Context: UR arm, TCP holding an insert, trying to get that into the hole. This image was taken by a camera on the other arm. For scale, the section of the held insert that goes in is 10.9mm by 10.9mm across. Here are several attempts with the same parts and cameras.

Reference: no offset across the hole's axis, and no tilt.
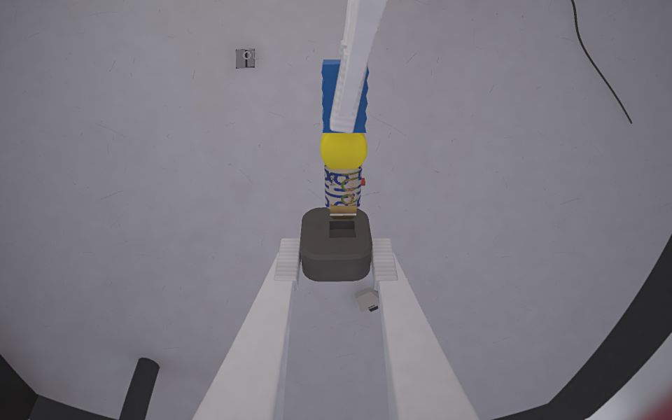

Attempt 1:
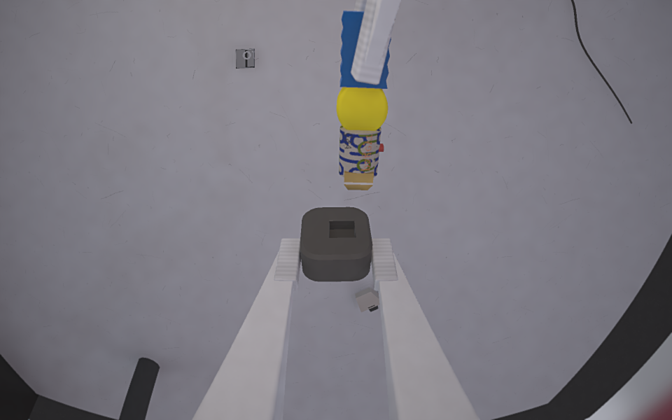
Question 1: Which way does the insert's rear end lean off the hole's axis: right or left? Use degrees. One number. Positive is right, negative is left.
1

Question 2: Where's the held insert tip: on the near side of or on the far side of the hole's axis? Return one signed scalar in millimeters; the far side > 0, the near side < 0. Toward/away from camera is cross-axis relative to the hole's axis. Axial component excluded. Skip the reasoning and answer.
-3.3

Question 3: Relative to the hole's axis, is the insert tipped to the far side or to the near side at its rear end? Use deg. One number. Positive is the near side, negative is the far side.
-2

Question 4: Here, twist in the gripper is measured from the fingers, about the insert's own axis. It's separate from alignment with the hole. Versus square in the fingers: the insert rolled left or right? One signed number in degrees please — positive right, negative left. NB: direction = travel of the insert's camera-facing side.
-7
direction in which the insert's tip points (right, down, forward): [-0.02, 0.80, 0.59]

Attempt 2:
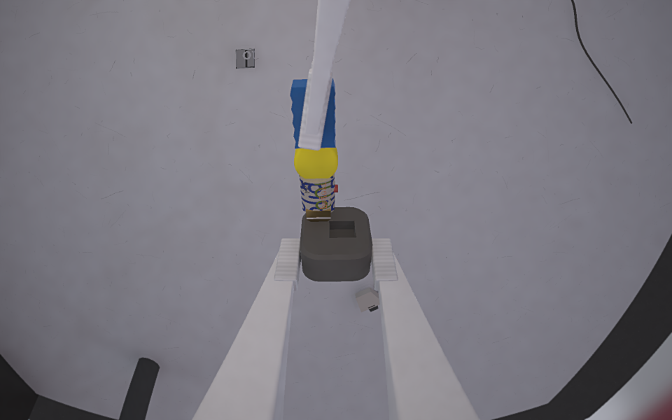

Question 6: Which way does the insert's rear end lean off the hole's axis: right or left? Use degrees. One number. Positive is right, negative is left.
0

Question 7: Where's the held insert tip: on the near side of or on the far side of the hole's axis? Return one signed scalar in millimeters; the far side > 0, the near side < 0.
8.2

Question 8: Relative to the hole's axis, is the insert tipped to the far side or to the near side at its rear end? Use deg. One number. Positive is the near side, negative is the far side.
6

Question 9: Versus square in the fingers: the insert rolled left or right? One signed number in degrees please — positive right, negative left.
0
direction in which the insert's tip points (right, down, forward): [0.00, 0.72, 0.69]

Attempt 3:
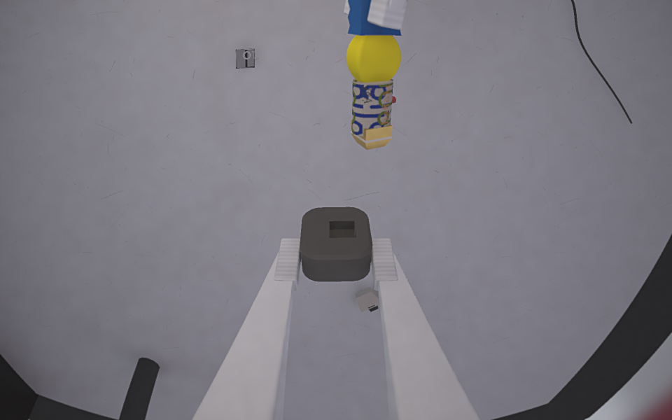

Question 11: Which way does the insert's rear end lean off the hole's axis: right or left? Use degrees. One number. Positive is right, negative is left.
0

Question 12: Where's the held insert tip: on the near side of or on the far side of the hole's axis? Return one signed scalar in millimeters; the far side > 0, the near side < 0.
-1.9

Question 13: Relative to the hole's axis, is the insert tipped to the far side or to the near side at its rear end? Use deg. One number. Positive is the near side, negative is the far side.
-3
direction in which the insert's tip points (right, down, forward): [0.00, 0.82, 0.57]

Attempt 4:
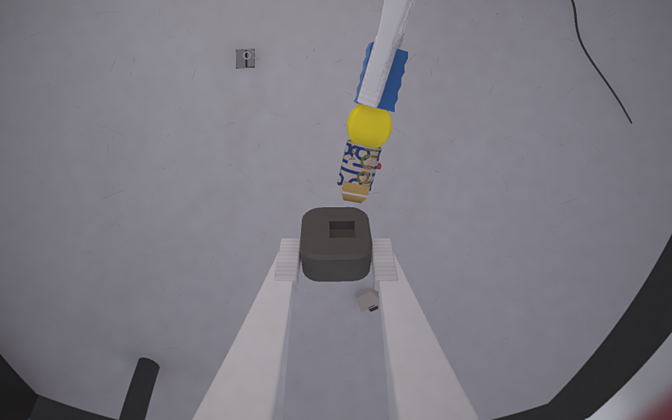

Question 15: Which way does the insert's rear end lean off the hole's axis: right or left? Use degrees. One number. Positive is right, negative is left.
12

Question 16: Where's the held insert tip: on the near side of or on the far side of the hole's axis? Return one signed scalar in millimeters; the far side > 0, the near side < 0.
3.3

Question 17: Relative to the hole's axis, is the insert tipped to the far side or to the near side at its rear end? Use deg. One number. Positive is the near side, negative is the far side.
-17

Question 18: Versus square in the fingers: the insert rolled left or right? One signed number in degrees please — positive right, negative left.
18
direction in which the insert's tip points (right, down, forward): [-0.22, 0.91, 0.36]

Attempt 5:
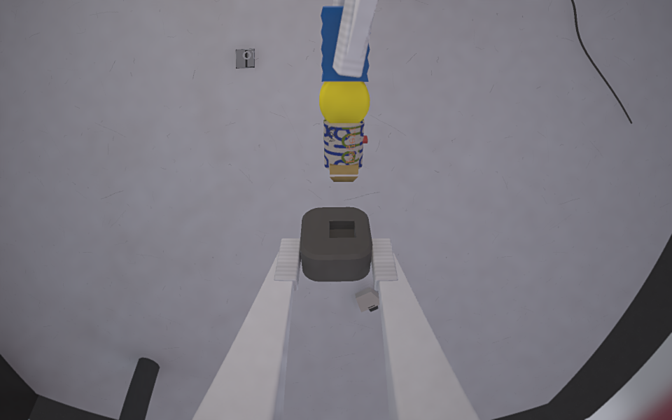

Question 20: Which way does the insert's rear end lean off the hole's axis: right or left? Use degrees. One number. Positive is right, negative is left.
0

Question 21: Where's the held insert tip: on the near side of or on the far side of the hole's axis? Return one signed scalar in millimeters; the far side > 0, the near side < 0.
0.1

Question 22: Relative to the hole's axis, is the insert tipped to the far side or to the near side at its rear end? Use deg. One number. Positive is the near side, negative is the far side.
0

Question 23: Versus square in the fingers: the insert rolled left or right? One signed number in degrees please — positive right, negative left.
-10
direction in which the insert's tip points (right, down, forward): [0.00, 0.79, 0.62]

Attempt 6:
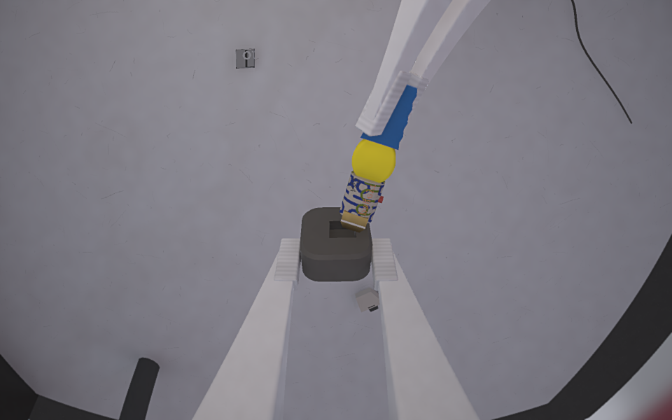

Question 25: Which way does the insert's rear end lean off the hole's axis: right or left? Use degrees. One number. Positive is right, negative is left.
14

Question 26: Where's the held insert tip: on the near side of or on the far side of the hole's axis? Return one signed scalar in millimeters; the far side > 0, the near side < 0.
-0.2

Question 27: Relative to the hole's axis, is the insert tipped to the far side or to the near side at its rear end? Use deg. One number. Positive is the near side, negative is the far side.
-11

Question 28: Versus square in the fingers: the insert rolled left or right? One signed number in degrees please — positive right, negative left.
25
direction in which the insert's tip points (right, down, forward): [-0.26, 0.86, 0.45]

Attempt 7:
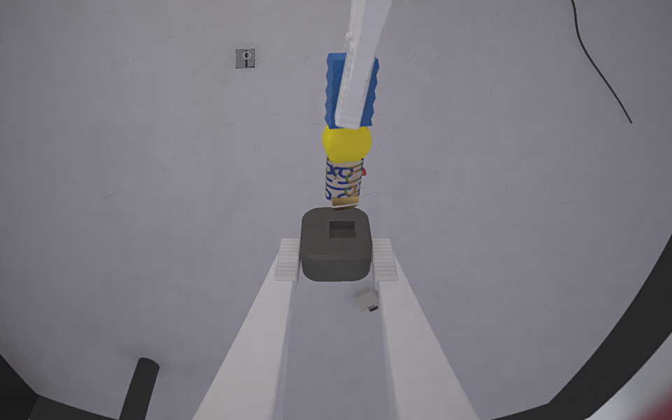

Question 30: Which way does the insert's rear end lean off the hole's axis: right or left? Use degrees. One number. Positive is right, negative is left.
3

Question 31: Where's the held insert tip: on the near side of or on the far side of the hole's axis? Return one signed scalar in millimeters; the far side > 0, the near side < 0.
2.9

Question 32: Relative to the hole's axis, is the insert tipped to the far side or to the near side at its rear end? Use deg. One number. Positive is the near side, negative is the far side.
6

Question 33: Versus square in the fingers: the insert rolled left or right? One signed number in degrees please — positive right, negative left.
13
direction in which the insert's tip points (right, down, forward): [-0.05, 0.72, 0.70]
